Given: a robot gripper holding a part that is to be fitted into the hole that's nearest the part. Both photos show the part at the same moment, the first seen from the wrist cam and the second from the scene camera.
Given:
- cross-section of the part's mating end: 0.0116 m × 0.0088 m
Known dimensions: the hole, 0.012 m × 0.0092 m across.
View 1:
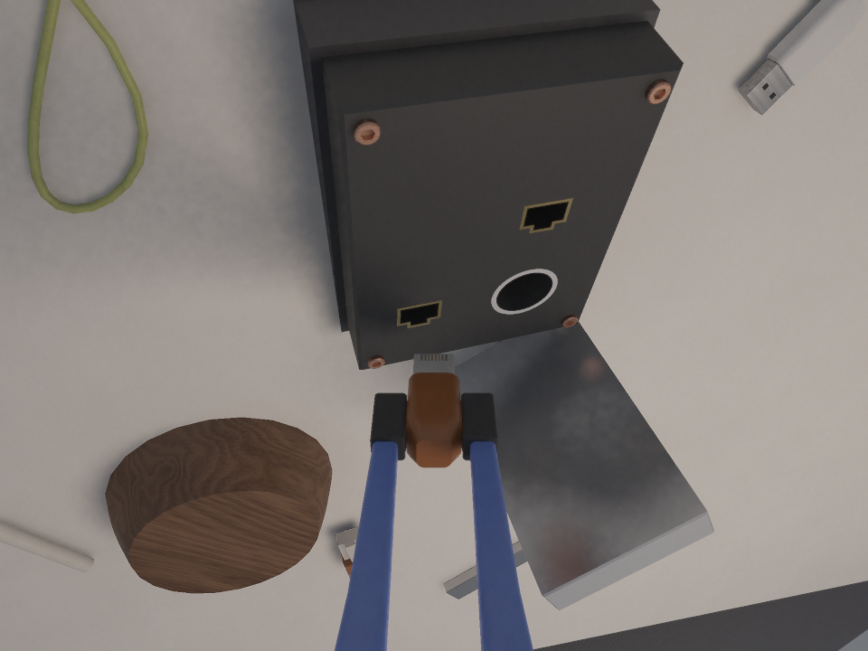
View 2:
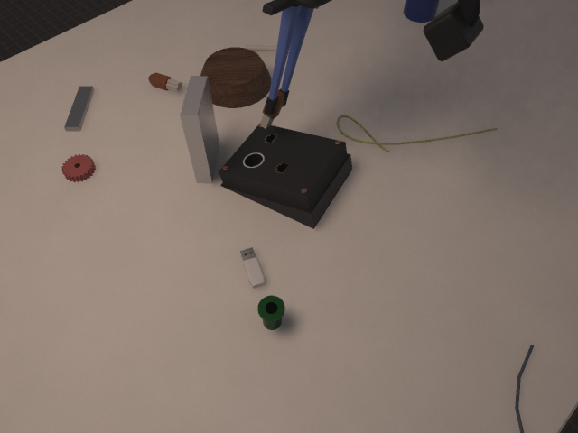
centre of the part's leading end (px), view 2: [265, 125]
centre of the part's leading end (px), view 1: [434, 363]
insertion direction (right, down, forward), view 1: [-0.28, -0.79, 0.54]

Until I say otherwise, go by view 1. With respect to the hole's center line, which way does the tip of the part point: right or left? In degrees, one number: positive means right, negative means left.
+10

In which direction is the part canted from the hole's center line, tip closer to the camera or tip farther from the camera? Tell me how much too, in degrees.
29° farther

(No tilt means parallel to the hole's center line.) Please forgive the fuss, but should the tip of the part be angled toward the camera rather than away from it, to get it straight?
Yes
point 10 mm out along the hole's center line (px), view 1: [428, 339]
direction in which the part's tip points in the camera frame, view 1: [0.00, -0.49, 0.87]
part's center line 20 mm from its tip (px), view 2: [271, 109]

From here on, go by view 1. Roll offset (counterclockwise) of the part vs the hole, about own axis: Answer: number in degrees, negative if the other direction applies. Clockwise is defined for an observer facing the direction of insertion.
-1
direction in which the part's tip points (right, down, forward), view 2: [-0.33, 0.63, 0.70]
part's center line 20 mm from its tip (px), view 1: [434, 403]
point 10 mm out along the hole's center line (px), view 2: [269, 131]
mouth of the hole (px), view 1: [419, 313]
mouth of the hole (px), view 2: [271, 138]
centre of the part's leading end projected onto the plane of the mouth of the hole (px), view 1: [418, 317]
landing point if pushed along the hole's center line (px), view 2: [269, 138]

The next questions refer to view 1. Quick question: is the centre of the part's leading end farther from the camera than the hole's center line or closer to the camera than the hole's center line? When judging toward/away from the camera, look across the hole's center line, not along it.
farther

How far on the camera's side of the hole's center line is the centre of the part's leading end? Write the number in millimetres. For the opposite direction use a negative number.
-2

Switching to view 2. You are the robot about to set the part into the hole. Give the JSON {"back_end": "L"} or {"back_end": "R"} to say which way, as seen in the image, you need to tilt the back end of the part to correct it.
{"back_end": "L"}

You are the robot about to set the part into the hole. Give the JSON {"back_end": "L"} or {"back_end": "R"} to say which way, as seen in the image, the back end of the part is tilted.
{"back_end": "R"}
